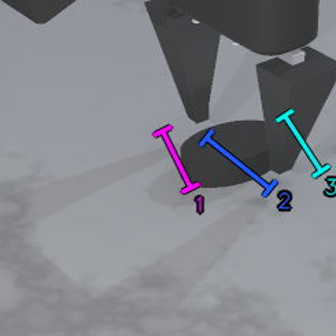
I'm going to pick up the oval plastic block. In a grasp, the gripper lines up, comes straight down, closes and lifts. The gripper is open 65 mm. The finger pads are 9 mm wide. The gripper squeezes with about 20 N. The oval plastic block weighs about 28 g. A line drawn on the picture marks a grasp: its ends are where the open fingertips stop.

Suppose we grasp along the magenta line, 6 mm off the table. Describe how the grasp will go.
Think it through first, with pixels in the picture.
Open fingertips: [162, 131] and [190, 187]
Way in: clear.
The fingers overlap it by 9 mm from their tips.
They only catch its edge, so the first finger pushes it aside.
Answer: A finger catches its edge, and pushes it aside.
